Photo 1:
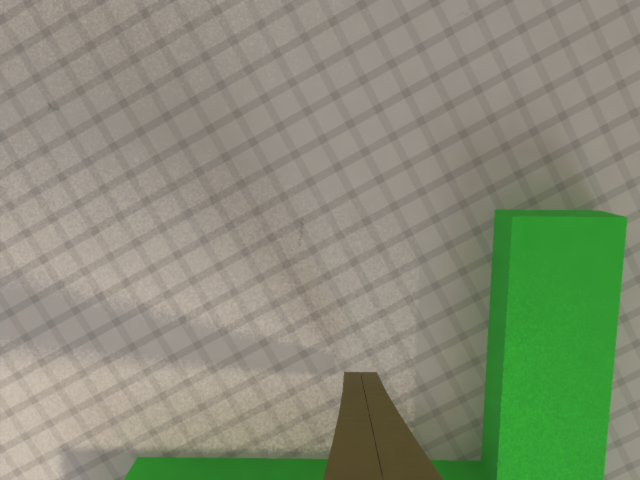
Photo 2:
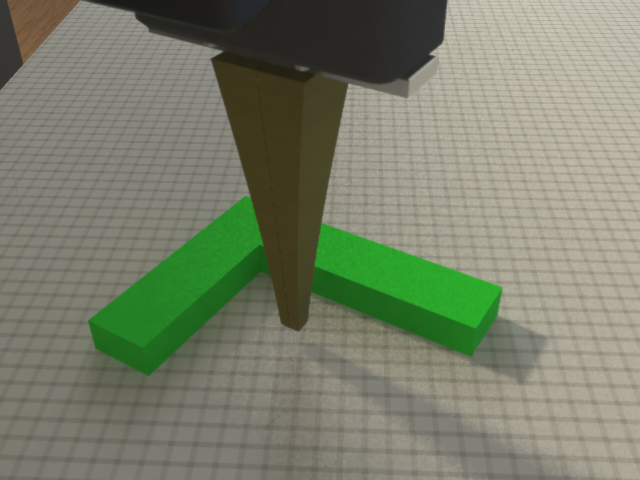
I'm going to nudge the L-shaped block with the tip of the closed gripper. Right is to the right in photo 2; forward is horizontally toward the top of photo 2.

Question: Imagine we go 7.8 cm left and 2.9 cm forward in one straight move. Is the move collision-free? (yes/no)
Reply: no
